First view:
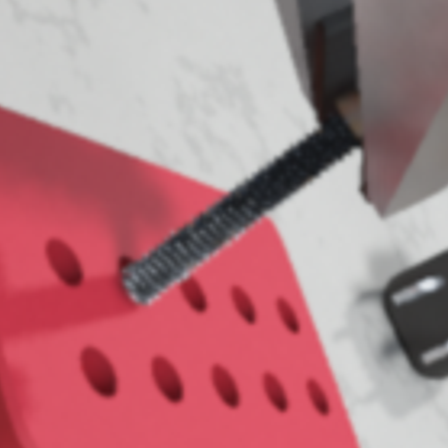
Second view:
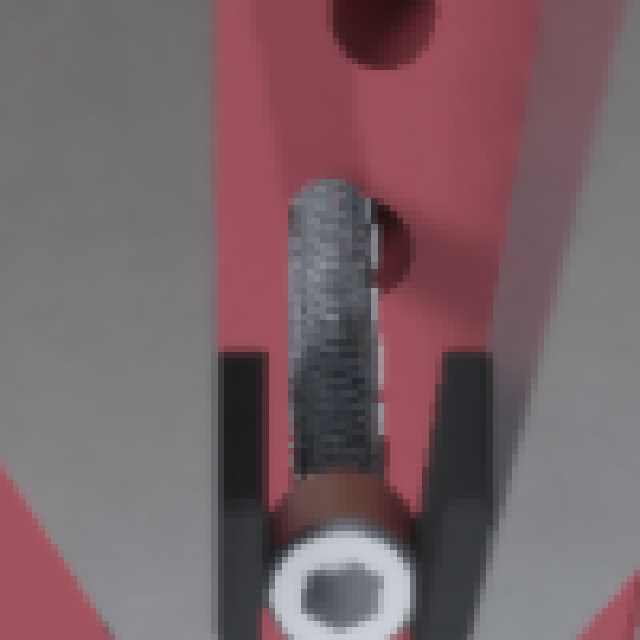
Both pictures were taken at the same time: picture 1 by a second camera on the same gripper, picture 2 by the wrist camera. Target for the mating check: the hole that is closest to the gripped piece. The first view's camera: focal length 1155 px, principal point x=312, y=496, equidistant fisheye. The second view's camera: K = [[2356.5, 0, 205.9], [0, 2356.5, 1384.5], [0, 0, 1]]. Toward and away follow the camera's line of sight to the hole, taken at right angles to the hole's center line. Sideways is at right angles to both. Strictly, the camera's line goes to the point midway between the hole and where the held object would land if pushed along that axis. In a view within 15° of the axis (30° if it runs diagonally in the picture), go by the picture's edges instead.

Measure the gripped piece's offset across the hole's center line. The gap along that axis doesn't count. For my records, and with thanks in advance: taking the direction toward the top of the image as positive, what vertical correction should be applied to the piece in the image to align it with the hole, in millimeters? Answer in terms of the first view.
+0.8 mm

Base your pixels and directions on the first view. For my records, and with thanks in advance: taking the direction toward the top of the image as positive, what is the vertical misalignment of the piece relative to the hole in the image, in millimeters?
-0.8 mm

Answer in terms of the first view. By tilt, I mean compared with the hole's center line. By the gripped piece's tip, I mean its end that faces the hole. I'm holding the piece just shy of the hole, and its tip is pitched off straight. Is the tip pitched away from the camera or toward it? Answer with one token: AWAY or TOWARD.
TOWARD

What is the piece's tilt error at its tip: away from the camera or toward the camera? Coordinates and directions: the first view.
The tip is off by 7° toward the camera.

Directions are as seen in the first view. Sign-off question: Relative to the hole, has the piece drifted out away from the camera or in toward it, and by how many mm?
In toward the camera, 2.0 mm

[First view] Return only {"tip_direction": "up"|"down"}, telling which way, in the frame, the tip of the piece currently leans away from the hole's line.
{"tip_direction": "down"}

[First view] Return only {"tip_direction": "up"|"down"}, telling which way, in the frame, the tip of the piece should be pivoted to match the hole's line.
{"tip_direction": "up"}
